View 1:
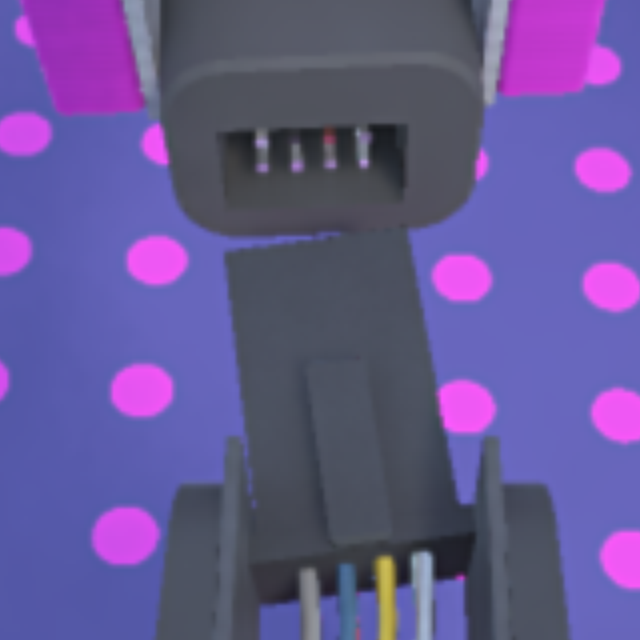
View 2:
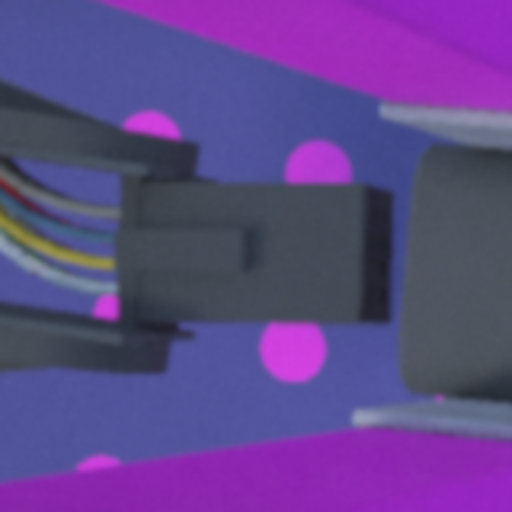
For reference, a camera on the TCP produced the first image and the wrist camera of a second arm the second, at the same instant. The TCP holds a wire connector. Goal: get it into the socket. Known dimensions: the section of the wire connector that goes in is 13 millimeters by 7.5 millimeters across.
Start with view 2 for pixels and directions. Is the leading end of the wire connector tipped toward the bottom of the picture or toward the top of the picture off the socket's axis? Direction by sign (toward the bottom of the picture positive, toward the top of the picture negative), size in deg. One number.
-4.5
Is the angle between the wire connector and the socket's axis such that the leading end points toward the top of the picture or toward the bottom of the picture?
up
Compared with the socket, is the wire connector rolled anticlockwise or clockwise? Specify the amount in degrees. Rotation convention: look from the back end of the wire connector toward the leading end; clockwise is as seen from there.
anticlockwise, 2.2°
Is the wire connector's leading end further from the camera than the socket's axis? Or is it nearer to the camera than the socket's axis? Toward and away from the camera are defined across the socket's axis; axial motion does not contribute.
further
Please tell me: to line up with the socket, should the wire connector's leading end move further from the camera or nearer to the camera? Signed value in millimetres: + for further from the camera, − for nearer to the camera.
-3
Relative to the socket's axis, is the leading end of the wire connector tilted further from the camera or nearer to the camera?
nearer
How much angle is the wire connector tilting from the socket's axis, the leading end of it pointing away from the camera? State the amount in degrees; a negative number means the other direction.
-3.5
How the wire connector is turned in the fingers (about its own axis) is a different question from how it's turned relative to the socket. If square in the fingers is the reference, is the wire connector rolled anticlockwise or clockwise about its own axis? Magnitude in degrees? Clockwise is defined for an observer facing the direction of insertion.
anticlockwise, 1.8°
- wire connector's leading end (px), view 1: (318, 267)
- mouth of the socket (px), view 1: (314, 168)
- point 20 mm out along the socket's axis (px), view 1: (327, 401)
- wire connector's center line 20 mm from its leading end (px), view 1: (356, 516)
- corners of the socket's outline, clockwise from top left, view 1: (215, 131), (408, 123), (404, 202), (226, 211)
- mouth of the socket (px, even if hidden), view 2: (435, 260)
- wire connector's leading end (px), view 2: (379, 255)
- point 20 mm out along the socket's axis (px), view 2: (225, 241)
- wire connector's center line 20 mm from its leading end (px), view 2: (179, 253)
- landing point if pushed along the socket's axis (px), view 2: (445, 261)
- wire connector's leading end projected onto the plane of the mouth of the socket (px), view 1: (314, 199)
